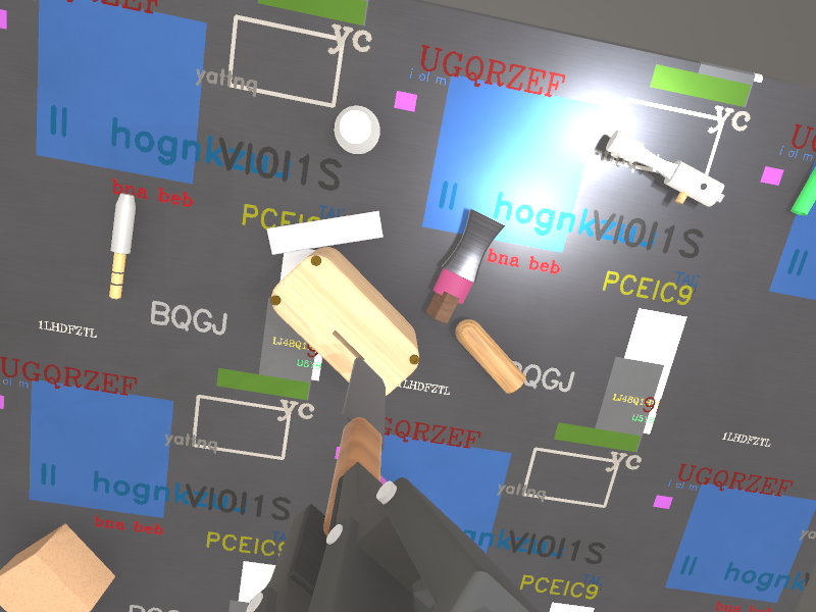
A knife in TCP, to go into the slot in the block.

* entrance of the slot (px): [348, 346]
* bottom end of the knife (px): [370, 368]
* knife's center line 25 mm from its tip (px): [368, 386]
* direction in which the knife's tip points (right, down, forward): [-0.03, -0.22, 0.97]
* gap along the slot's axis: 20.6 mm
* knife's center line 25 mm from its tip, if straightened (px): [368, 386]
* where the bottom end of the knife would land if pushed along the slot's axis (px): [372, 355]

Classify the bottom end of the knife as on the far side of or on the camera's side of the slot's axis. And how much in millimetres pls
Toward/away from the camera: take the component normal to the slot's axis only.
far side, 2.9 mm

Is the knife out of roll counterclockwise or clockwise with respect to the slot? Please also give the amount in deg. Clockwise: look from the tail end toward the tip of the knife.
0°

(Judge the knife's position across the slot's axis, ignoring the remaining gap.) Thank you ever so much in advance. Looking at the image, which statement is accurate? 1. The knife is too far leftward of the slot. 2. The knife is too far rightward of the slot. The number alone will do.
2

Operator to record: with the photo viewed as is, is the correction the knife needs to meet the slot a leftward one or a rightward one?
Leftward
